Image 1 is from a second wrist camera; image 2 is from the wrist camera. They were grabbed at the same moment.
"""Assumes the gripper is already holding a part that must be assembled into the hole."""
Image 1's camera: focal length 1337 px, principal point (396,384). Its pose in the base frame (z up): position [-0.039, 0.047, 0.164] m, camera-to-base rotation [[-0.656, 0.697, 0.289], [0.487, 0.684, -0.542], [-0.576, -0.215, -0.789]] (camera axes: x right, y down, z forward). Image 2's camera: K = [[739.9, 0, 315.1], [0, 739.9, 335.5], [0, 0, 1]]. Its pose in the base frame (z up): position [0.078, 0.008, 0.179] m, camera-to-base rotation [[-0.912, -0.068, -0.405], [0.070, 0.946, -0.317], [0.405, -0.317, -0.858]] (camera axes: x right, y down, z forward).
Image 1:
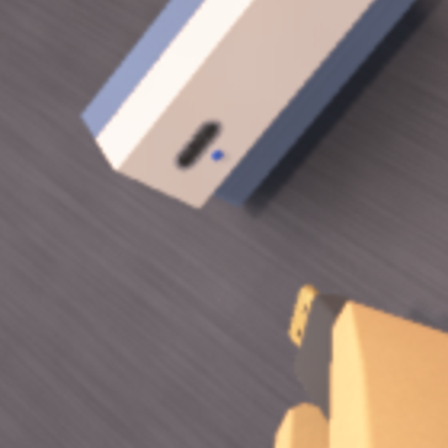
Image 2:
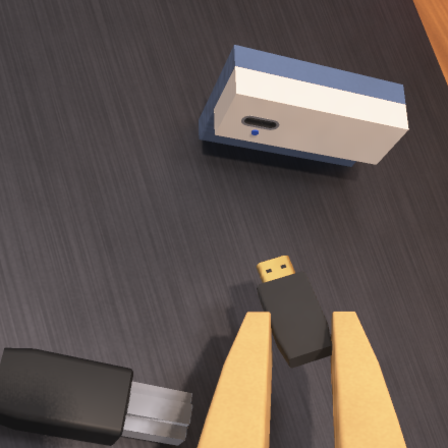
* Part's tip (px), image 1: (302,312)
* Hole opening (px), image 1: (198,145)
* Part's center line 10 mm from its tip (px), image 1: (326,343)
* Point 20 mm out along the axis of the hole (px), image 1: (252,223)
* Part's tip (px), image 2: (272,261)
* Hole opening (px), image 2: (260,122)
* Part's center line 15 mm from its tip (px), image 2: (292,309)
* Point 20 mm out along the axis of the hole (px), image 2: (264,190)
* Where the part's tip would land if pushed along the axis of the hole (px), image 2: (264,115)
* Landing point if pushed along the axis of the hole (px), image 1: (183,138)

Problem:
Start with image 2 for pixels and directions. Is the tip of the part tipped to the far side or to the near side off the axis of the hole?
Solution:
Far side

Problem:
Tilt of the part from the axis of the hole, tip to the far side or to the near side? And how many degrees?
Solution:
Far side, 14°

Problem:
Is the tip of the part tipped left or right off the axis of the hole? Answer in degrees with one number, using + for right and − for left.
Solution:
-15

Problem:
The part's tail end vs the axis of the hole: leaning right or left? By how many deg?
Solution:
Right, 15°

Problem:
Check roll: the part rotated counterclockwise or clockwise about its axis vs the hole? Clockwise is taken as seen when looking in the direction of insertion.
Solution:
Counterclockwise

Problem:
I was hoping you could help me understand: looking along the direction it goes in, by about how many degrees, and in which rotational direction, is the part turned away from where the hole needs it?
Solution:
23° counterclockwise

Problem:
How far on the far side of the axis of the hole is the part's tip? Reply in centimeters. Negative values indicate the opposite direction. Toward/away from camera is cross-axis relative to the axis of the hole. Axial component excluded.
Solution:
-0.30

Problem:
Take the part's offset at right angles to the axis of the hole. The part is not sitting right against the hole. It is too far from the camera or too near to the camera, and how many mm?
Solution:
Too near to the camera, by 3.0 mm.
